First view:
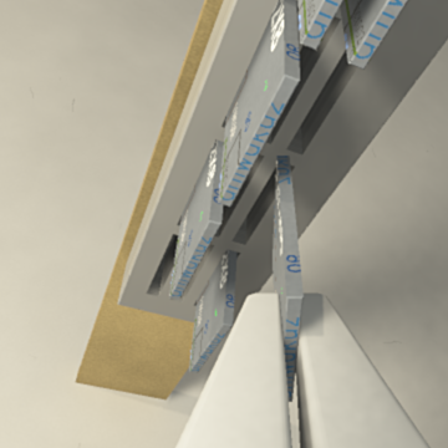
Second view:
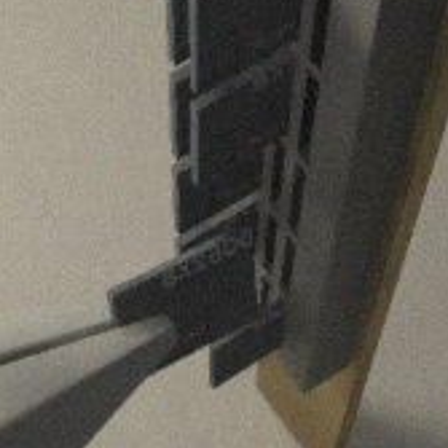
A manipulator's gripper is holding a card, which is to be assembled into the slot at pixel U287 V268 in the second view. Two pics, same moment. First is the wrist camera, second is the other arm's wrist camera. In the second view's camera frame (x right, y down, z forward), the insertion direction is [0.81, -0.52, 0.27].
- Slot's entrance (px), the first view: [260, 206]
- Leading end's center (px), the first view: [280, 211]
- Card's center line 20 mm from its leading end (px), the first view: [285, 292]
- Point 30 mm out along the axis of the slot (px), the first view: [257, 333]
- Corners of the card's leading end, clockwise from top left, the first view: [276, 154], [289, 154], [282, 259], [272, 259]
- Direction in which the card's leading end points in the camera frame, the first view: [0.00, -0.69, 0.72]
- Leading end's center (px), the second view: [252, 271]
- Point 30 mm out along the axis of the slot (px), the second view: [168, 341]
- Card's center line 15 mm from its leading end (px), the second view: [191, 302]
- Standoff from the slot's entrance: 9.4 mm
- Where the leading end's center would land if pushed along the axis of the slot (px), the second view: [290, 248]
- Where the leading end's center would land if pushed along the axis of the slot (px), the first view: [279, 176]
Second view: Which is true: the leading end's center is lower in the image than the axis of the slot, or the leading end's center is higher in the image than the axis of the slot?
Higher
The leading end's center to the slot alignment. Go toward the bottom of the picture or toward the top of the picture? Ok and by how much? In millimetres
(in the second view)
3.2 mm down
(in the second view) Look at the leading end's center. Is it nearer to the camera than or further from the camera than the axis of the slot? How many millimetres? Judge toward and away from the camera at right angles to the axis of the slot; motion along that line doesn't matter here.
8.6 mm nearer
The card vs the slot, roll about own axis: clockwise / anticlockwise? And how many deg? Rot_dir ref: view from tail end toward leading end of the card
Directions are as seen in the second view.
22 deg anticlockwise
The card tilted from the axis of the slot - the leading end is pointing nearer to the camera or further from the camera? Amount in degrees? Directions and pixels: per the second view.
7 deg further
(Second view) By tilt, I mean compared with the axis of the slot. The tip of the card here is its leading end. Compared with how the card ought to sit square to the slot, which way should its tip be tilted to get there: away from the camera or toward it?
Toward it
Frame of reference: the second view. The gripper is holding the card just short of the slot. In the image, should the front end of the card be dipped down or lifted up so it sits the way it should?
up
